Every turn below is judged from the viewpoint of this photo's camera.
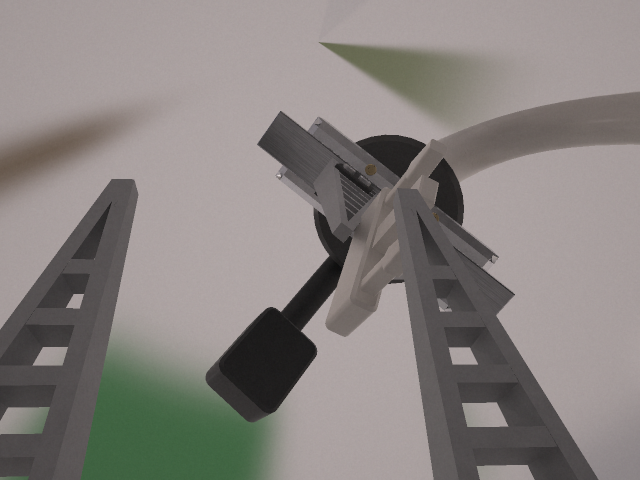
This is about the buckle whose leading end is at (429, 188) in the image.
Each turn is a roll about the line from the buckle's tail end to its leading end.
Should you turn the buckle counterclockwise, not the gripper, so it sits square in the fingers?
no
